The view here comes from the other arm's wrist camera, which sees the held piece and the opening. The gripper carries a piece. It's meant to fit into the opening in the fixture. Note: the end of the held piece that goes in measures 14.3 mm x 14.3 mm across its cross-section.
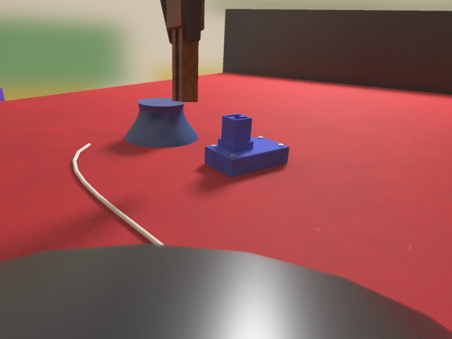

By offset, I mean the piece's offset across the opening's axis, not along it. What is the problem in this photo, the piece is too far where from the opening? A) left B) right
A

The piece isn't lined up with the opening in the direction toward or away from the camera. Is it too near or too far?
Too near

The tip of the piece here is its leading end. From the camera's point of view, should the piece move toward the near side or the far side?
Toward the far side.

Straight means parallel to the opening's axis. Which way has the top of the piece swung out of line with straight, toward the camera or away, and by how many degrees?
Away from the camera, 8°

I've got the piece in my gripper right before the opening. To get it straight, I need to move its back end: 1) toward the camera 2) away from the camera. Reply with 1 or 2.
1
